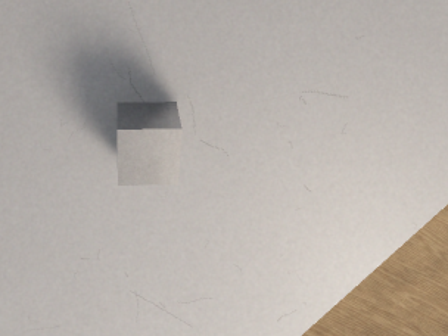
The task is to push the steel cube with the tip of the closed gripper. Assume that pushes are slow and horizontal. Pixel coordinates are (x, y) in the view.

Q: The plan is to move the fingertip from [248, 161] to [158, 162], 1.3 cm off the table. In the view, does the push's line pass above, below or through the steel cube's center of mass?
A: Below it

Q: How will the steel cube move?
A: It slides, and turns clockwise by about 35° (seen from above).
